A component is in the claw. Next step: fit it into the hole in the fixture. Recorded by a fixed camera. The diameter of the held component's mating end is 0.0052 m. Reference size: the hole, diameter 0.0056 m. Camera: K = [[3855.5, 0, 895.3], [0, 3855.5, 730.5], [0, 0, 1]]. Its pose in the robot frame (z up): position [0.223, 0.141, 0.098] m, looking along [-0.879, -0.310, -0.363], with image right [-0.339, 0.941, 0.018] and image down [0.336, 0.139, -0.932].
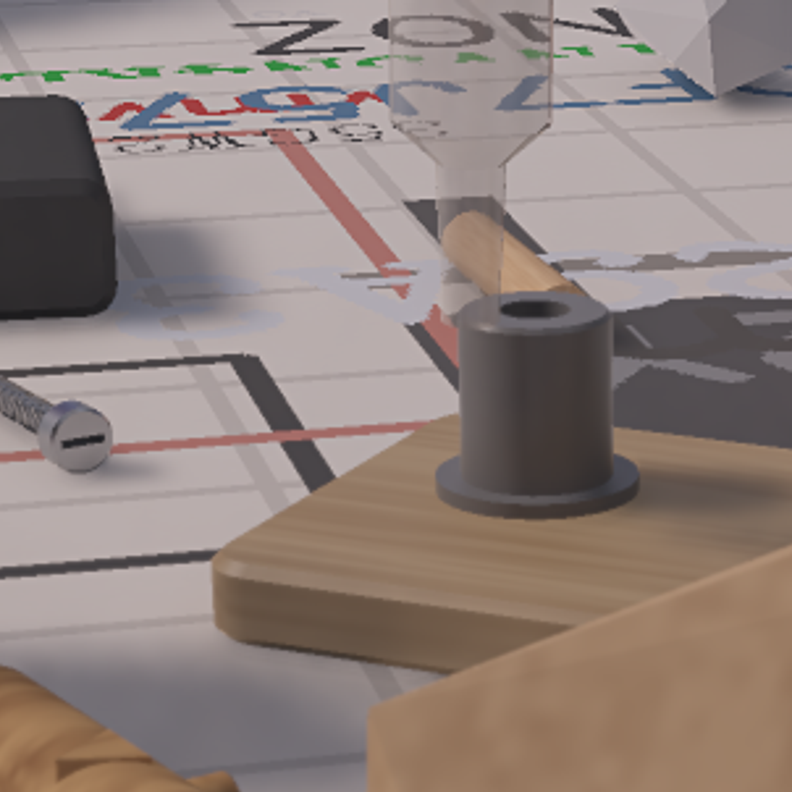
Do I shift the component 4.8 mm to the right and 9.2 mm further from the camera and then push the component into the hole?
Yes. It's already straight, so go ahead.
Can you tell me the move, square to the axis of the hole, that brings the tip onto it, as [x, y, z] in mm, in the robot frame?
[-10.3, 0.4, 0.0]
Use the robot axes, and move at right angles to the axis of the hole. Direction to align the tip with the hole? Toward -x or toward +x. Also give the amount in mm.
-x, 10.3 mm
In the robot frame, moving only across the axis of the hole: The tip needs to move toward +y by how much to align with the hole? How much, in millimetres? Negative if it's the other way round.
0.4
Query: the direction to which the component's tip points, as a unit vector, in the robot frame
[-0.01, -0.03, -1.00]
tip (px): (470, 321)
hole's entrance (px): (534, 309)
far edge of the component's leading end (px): (470, 313)
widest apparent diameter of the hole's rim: 73 px
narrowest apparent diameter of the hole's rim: 19 px
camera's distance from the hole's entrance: 29.6 cm
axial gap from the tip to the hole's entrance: 1.6 mm
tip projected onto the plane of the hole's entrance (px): (471, 342)
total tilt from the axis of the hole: 2°
